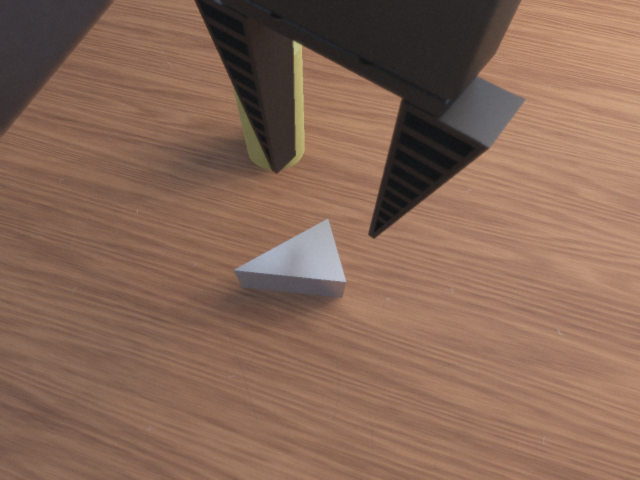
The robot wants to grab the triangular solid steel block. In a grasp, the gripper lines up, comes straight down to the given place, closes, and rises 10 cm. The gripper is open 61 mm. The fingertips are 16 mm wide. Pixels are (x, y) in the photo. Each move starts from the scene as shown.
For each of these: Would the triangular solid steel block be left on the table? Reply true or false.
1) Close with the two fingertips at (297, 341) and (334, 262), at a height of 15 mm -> true
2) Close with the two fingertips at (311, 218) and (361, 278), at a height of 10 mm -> true
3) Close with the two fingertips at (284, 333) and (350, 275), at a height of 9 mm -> true
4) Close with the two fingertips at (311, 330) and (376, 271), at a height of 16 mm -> true
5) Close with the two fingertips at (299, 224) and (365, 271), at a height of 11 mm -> true
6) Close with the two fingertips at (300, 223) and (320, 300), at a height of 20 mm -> false
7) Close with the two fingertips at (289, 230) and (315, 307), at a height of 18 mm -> false
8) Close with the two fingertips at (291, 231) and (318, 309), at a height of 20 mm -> false
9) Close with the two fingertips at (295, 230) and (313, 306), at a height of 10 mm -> false
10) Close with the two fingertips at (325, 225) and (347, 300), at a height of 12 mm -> false
